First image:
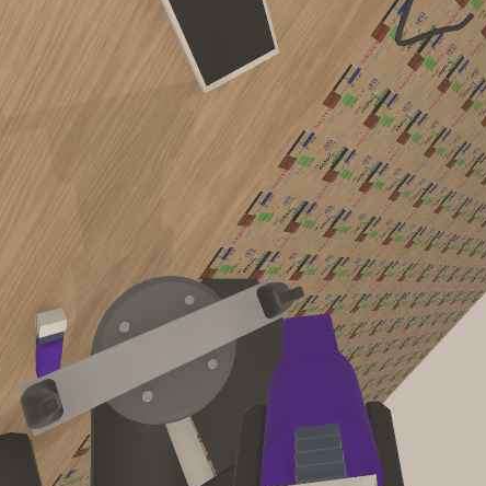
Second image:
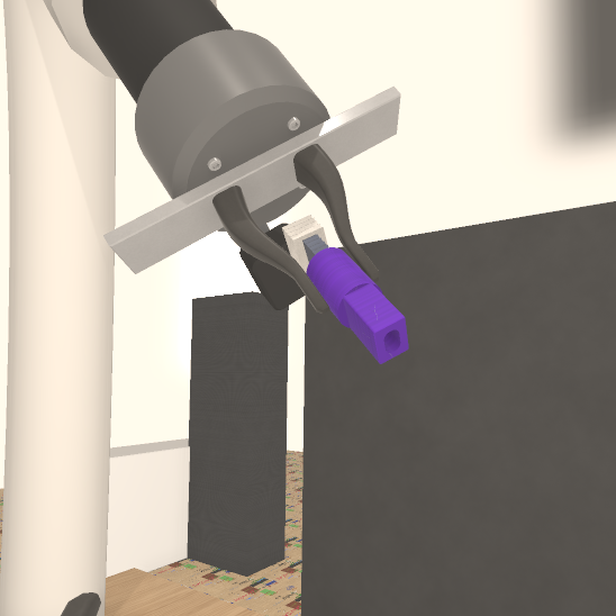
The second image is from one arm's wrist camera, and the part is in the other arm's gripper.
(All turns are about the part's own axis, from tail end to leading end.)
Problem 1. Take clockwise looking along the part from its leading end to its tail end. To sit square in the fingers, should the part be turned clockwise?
no
